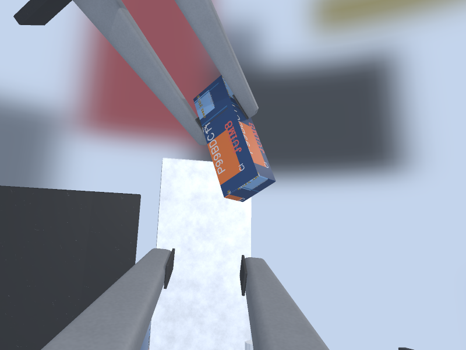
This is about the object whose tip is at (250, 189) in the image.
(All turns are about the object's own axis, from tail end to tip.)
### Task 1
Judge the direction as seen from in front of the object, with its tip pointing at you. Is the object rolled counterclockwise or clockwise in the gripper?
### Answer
Counterclockwise
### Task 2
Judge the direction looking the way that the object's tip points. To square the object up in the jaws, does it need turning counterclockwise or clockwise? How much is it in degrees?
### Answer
Counterclockwise, 9°
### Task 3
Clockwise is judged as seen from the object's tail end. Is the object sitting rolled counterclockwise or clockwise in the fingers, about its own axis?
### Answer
Clockwise
